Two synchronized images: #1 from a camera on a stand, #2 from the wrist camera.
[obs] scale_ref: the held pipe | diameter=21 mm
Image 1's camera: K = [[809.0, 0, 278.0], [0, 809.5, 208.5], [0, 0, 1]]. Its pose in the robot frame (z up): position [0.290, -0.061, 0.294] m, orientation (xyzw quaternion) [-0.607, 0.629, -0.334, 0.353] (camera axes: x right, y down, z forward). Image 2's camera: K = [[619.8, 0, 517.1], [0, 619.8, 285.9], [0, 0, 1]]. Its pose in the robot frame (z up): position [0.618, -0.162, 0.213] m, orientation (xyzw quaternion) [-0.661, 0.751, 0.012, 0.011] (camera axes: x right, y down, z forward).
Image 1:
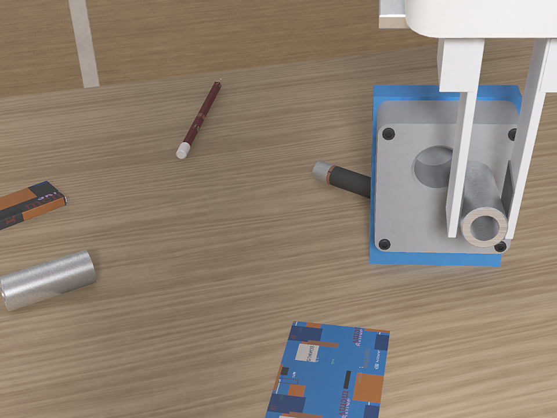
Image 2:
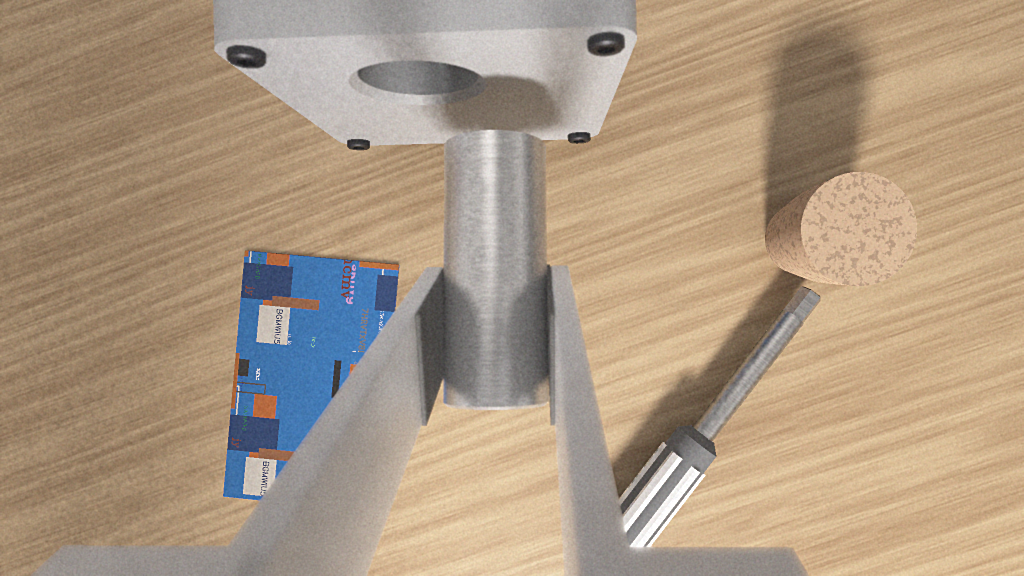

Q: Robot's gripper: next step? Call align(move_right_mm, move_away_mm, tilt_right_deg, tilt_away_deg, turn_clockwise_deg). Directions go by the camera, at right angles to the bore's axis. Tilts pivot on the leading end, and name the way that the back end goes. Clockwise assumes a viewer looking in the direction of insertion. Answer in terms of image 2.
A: align(-15.5, 3.8, 1, 5, 0)
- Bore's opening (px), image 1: (438, 169)
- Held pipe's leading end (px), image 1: (472, 179)
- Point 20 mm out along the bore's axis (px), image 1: (441, 188)
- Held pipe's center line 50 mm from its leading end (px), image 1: (484, 225)
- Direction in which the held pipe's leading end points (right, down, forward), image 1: [0.10, -0.45, 0.89]
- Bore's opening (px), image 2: (418, 85)
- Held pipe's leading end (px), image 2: (495, 147)
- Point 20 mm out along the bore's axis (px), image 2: (421, 180)
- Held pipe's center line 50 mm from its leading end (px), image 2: (496, 391)
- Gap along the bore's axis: 14 mm
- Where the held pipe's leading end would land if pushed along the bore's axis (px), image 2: (493, 79)
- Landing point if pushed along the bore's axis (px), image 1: (469, 166)
